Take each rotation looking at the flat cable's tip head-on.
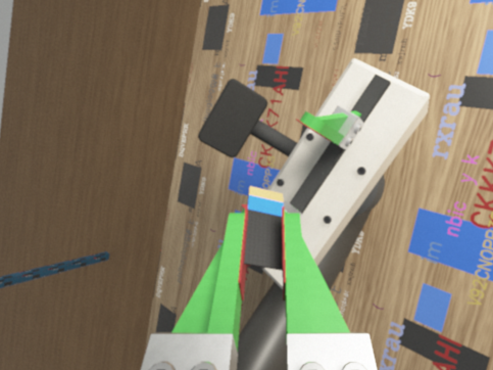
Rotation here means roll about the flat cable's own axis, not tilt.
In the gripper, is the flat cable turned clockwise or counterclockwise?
counterclockwise

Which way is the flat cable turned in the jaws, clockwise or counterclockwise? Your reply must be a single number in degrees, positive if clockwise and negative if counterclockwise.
-19
